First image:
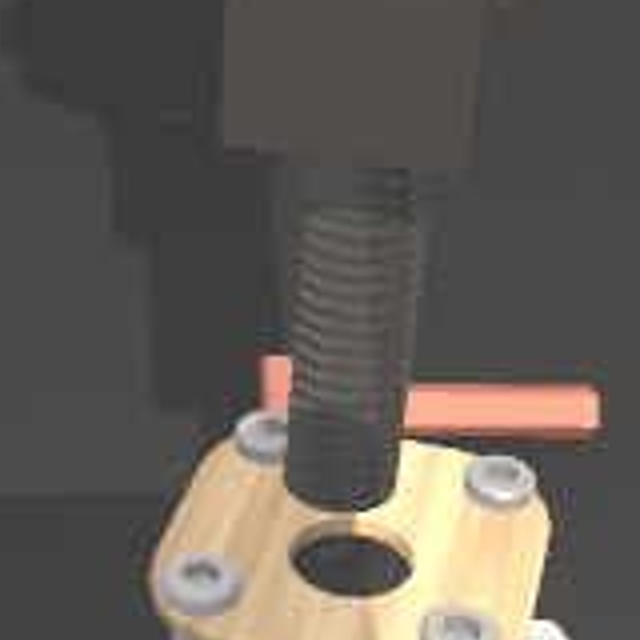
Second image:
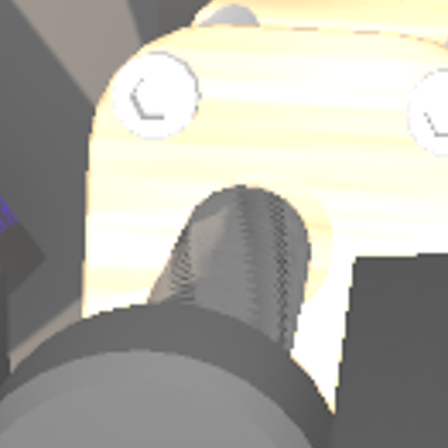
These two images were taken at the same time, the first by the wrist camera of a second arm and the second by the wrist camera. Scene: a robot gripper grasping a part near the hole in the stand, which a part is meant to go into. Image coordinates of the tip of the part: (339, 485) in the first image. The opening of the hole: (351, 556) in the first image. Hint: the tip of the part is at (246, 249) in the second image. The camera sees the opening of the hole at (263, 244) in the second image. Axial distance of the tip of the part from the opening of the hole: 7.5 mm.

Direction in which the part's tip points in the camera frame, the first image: [-0.07, 0.80, 0.59]

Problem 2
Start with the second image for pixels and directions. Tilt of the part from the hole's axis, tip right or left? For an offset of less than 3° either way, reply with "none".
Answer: Left

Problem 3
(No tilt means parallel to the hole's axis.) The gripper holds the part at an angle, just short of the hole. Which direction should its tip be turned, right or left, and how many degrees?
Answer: Right, 5 degrees
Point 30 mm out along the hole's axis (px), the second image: (176, 380)
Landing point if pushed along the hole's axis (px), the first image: (333, 552)
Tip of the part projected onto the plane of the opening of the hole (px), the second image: (263, 222)
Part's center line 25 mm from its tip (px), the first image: (365, 214)
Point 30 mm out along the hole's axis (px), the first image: (382, 257)

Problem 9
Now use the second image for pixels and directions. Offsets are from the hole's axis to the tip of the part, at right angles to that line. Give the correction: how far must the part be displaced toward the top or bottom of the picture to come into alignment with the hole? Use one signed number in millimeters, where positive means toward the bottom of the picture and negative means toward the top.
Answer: +1.7 mm

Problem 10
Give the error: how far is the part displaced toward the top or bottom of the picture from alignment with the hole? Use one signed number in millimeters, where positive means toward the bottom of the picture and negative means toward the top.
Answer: -1.7 mm
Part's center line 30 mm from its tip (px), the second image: (194, 393)

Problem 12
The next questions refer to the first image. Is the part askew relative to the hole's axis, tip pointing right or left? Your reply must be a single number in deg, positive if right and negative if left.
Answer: 0
